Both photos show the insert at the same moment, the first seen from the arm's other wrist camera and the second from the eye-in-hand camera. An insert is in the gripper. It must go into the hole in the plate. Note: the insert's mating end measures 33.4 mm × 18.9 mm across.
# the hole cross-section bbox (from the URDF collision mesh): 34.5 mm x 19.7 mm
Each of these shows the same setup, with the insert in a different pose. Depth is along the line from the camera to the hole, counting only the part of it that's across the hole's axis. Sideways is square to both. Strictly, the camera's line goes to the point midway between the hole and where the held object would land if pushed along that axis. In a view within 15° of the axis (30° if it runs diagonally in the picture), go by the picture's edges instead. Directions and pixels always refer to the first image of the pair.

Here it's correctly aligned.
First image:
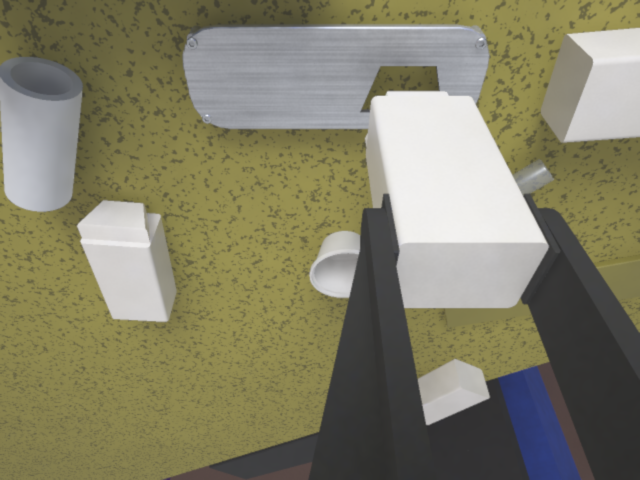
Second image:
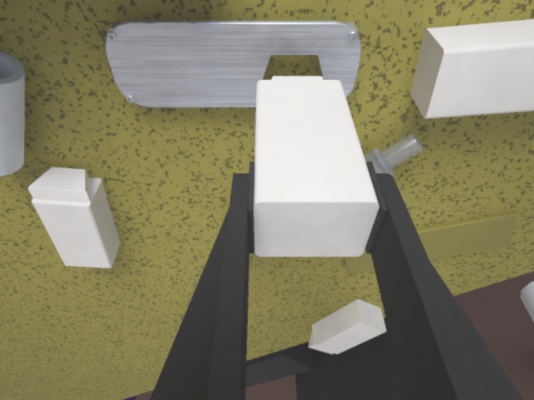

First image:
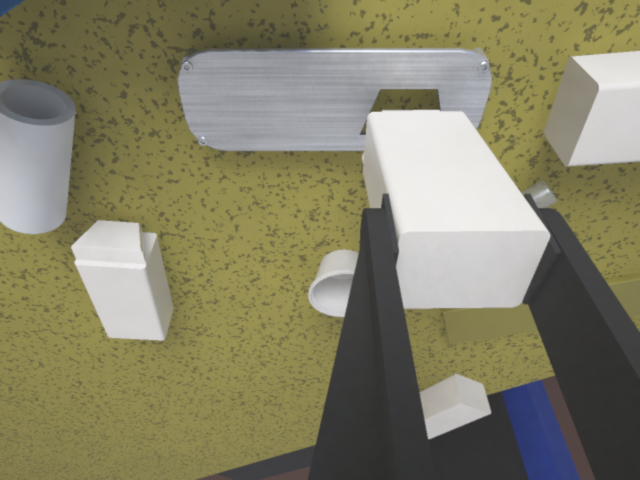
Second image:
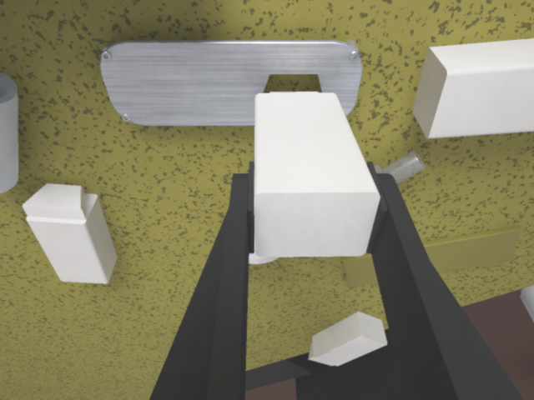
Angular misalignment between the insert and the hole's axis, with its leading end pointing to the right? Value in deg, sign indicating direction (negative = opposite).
-3
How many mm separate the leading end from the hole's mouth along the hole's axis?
9.2 mm

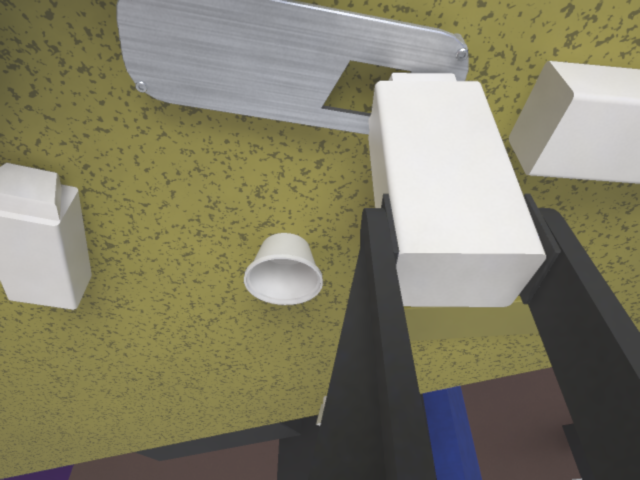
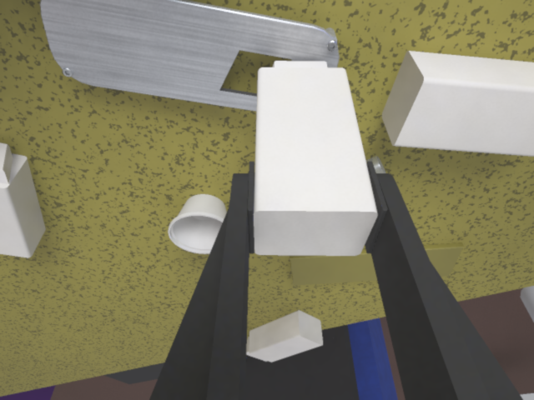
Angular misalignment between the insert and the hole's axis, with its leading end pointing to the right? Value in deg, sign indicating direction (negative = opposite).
2
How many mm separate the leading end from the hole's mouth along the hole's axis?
1.1 mm
